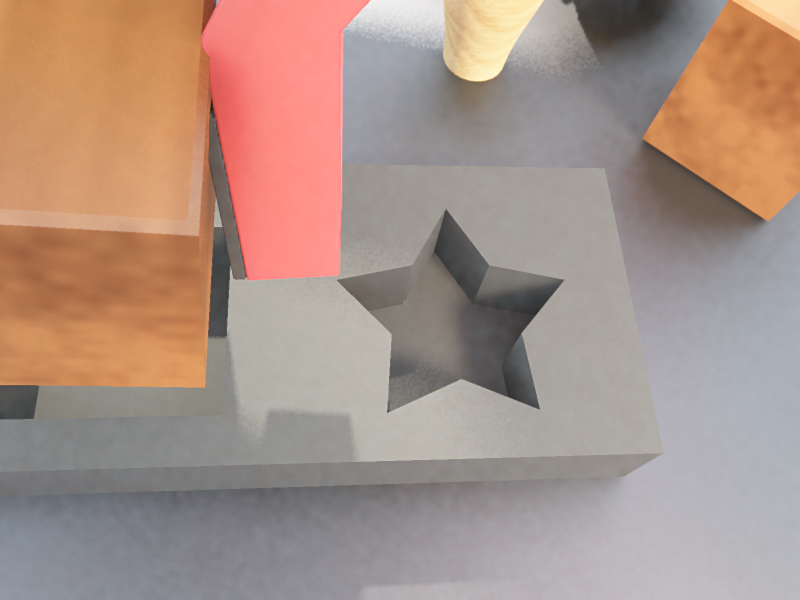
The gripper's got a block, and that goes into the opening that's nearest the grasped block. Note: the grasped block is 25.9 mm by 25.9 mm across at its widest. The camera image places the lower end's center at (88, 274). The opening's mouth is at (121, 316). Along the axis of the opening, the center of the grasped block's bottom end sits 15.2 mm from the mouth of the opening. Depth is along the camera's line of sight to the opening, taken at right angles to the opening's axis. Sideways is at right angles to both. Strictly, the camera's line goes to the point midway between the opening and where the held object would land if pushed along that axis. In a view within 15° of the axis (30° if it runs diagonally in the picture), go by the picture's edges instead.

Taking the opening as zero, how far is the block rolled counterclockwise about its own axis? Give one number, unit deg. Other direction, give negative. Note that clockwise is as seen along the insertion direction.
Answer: +1
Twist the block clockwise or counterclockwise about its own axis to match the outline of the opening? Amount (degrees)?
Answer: 1° clockwise
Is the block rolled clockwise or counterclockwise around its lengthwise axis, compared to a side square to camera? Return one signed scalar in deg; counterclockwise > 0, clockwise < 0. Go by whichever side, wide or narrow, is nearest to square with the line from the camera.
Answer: -22
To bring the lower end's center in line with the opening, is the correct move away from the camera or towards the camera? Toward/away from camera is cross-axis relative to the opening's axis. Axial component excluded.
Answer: Away
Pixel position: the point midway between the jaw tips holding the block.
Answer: (95, 242)
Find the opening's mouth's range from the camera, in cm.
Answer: 10.1 cm
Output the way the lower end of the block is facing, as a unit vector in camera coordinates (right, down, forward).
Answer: [-0.22, 0.43, 0.88]
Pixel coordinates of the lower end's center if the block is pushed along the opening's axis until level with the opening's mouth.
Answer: (121, 329)
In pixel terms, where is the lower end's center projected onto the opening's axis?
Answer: (88, 259)
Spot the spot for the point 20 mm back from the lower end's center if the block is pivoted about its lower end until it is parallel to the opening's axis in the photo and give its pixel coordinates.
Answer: (22, 165)
